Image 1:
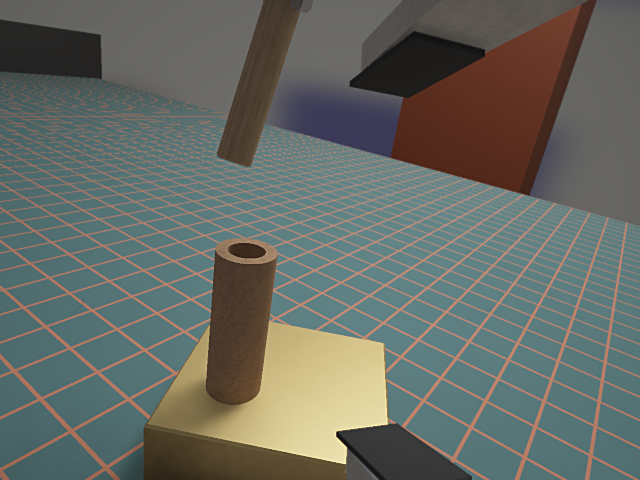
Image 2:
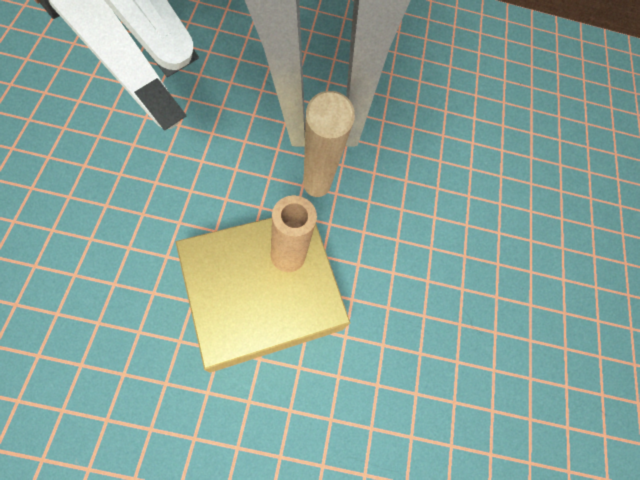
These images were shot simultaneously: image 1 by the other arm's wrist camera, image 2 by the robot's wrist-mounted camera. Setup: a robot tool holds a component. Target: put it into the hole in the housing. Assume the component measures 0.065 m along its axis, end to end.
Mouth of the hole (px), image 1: (247, 250)
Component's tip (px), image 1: (233, 162)
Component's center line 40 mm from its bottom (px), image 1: (278, 18)
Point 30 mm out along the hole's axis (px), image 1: (257, 150)
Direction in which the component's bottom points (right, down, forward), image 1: [-0.33, 0.94, 0.13]
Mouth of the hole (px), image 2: (294, 215)
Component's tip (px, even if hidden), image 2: (317, 183)
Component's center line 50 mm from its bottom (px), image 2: (325, 137)
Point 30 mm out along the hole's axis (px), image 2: (300, 179)
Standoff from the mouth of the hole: 25 mm
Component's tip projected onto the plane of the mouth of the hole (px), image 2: (310, 213)
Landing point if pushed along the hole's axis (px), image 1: (226, 245)

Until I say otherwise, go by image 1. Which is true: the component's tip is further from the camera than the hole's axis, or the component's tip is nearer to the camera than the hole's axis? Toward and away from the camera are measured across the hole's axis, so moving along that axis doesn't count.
Further

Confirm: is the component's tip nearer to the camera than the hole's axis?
No

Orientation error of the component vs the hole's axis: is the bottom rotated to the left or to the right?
Left

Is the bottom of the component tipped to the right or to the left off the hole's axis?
Left

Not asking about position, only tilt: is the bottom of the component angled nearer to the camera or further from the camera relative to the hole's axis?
Nearer

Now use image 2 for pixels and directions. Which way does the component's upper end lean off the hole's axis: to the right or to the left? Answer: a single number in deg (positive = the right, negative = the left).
-1
